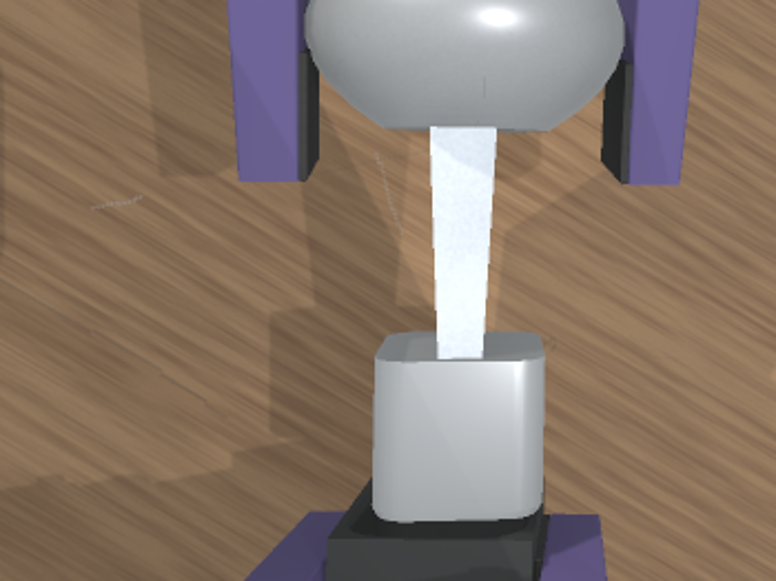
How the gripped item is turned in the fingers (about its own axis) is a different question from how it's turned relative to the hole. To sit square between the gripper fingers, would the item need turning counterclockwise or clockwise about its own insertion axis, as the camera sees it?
Counterclockwise
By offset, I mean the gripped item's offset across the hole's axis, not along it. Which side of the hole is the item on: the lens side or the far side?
the lens side
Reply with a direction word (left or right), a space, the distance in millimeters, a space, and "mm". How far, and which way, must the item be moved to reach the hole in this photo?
left 2.3 mm
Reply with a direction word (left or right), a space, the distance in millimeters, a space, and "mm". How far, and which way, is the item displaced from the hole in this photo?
right 2.3 mm
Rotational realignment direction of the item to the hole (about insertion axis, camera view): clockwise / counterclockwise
clockwise
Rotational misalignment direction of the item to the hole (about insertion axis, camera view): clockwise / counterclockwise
counterclockwise
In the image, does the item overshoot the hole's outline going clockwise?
No.
